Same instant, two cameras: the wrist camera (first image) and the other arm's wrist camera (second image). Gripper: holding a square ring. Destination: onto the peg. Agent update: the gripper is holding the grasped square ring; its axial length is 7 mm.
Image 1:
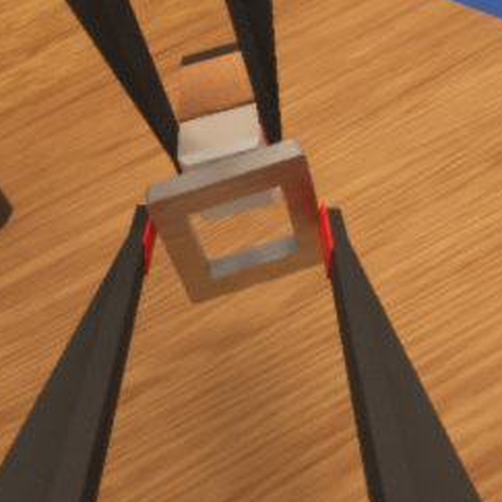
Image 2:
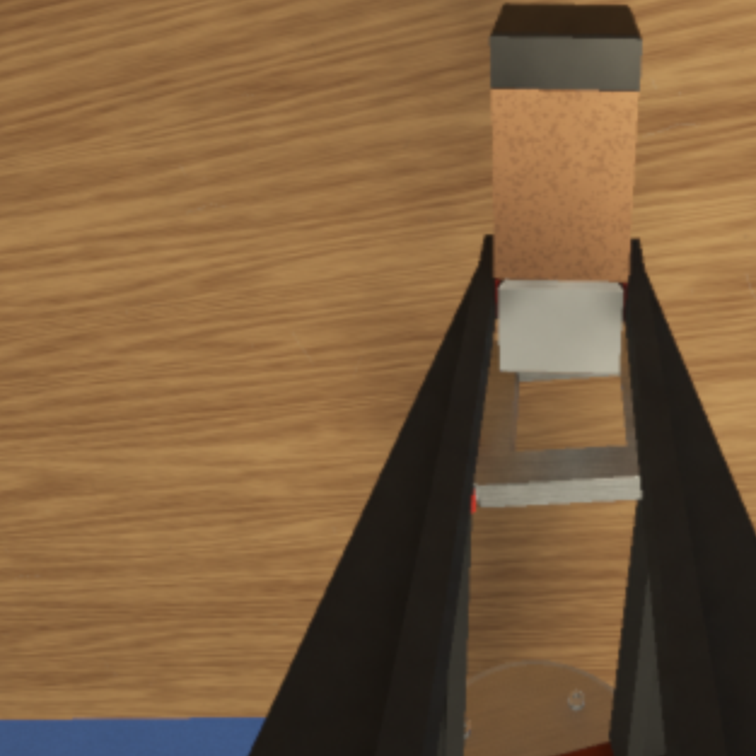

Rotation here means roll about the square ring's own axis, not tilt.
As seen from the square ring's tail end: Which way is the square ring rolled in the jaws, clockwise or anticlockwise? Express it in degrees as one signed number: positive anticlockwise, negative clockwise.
15
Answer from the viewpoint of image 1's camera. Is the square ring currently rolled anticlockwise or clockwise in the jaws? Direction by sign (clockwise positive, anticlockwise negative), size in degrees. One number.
-15
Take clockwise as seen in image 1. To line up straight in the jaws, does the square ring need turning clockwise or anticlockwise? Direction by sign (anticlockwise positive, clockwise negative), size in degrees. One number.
-15
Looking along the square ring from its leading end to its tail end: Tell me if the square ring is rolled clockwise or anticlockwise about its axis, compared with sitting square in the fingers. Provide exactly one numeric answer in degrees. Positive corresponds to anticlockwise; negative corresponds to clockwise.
-15
